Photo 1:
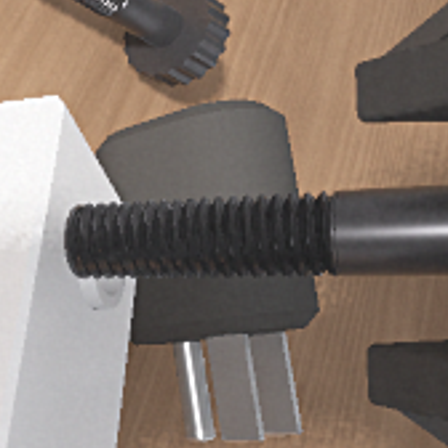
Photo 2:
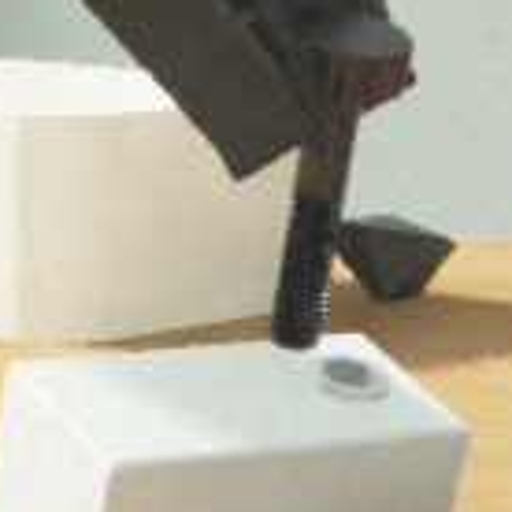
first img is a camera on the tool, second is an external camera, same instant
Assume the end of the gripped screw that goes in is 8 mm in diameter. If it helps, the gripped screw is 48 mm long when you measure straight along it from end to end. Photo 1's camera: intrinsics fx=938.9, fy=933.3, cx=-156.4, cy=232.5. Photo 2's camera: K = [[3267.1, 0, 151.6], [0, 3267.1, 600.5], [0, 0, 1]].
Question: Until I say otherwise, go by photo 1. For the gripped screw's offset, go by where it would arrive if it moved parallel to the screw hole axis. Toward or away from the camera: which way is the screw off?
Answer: Toward the camera

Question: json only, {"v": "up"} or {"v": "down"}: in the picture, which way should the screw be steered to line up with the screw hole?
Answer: {"v": "down"}

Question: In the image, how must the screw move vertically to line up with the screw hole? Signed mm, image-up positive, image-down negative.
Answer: -1.7 mm

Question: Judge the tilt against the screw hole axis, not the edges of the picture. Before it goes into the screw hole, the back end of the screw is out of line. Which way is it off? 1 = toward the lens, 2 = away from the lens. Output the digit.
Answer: 1

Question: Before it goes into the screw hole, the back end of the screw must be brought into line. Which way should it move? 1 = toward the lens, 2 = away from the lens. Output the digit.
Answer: 2

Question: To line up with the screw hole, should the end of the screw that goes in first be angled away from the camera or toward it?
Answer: toward
